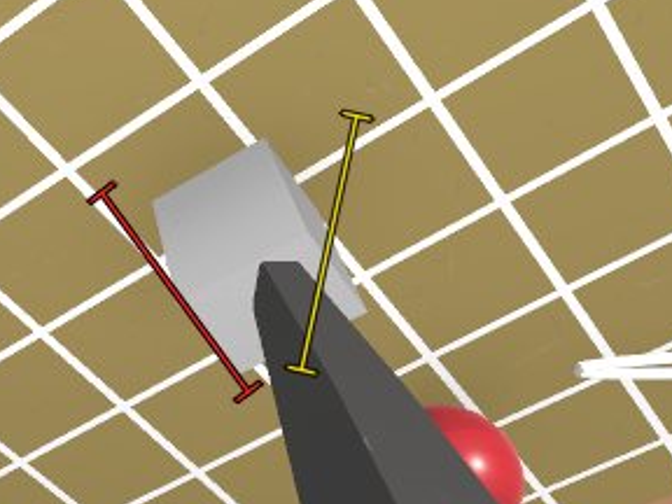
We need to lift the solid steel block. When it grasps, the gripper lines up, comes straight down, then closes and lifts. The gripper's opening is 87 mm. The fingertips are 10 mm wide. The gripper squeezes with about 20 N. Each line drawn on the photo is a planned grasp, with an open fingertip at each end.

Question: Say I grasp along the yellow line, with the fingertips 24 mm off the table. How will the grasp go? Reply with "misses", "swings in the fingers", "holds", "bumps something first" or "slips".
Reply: slips
